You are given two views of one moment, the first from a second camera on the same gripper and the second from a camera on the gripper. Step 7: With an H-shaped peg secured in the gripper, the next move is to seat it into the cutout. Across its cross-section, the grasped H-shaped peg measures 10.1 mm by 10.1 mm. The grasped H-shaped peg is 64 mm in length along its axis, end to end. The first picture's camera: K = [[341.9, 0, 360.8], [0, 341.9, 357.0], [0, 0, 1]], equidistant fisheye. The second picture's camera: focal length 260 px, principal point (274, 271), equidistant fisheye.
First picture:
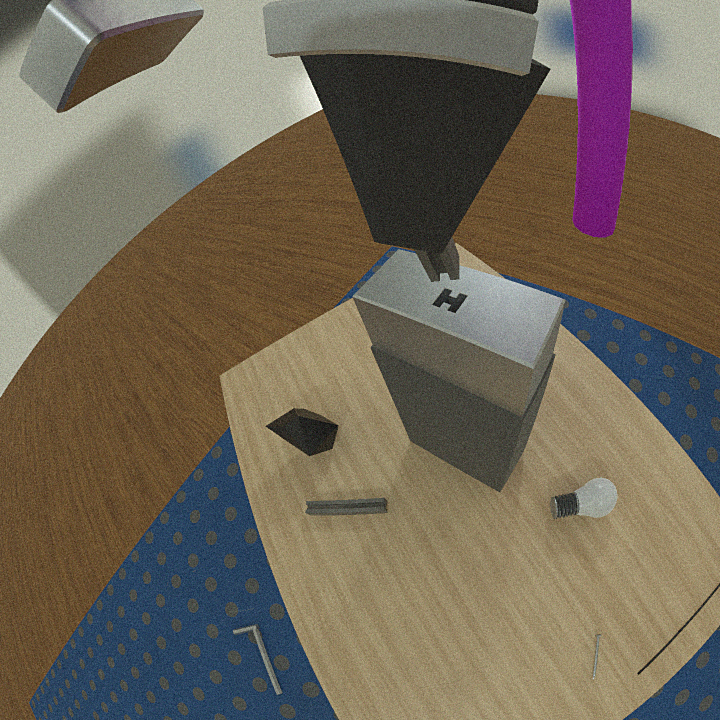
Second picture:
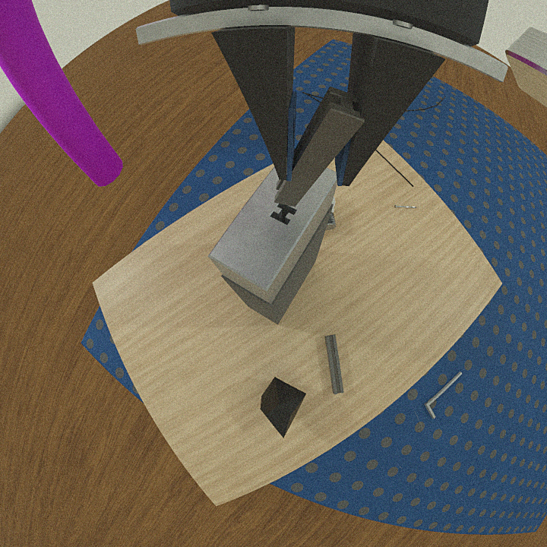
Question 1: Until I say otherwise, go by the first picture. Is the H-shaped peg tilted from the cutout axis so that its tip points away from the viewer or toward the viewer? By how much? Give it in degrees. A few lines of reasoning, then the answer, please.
Tip at (445, 269)
10 mm back along its center line: (438, 252)
If it were straight, that would be at (442, 246)
The difference has a component of 4.5 px toward the viewer
At about 1.75 px/mm, that's 4.5 / 1.75 = 2.6 mm
Its top leans asin(2.6 / 10) = 15° that way, so its tip points away from the viewer
=> away, 15°
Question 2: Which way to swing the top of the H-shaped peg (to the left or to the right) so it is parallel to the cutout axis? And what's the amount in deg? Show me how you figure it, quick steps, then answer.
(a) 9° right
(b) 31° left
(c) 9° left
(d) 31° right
Tip at (445, 269)
10 mm back along its center line: (438, 252)
If it were straight, that would be at (442, 246)
The difference has a component of 4.5 px to the left
At about 2.98 px/mm, that's 4.5 / 2.98 = 1.5 mm
Its top leans asin(1.5 / 10) = 9° that way, so its tip points to the right
=> a
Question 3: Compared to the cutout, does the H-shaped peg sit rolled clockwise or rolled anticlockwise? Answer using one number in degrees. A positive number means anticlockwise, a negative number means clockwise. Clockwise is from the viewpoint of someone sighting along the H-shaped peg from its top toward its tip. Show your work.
Across its tip, its midline runs from (432, 270) to (459, 267)
Matched to the cutout, that would run from (433, 265) to (458, 273)
So it's rolled about 25° anticlockwise
=> +25
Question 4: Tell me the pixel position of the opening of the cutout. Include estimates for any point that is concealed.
(449, 299)
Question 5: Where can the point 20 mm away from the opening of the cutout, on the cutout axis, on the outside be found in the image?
(444, 259)
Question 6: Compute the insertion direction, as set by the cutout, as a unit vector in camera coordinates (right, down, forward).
[0.28, 0.58, 0.76]
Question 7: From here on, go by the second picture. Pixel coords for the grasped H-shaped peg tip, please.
(285, 195)
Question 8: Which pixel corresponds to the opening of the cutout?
(283, 212)
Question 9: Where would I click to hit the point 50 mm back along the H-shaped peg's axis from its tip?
(328, 130)
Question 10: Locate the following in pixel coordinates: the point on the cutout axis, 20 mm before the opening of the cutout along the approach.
(283, 191)
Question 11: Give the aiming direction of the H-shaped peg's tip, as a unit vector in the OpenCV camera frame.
[-0.23, 0.15, 0.96]
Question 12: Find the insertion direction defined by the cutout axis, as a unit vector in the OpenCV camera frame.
[0.04, 0.29, 0.96]
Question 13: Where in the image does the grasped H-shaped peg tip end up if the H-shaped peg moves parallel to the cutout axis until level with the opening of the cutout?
(285, 212)
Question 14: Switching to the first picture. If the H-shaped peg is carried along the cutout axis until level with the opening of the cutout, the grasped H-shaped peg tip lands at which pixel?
(450, 301)
